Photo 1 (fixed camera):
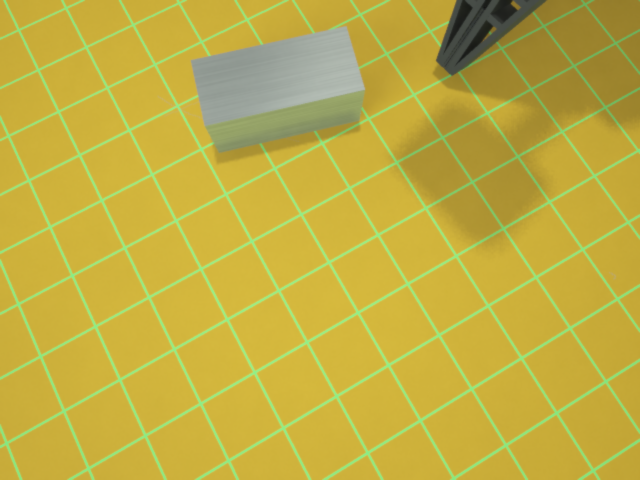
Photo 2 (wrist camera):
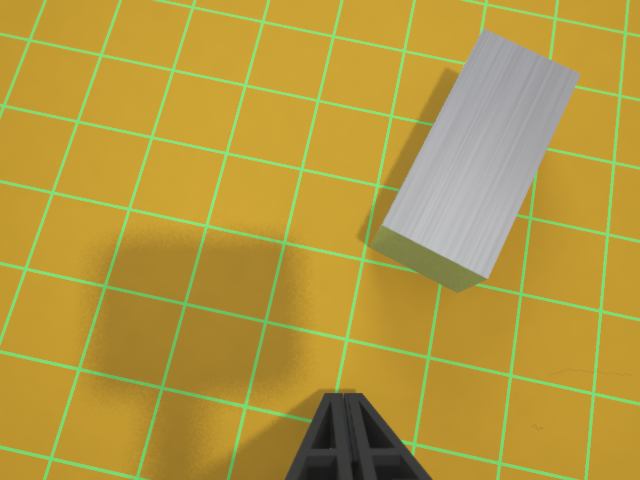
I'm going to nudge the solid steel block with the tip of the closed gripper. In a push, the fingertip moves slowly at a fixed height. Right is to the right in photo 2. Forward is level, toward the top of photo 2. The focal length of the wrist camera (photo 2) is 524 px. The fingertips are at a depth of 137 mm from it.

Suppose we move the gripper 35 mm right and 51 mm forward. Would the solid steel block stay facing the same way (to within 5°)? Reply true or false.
false

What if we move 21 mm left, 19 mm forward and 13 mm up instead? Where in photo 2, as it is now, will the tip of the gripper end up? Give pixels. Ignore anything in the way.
(261, 339)

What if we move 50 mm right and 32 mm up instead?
(595, 429)

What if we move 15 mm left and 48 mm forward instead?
(288, 235)
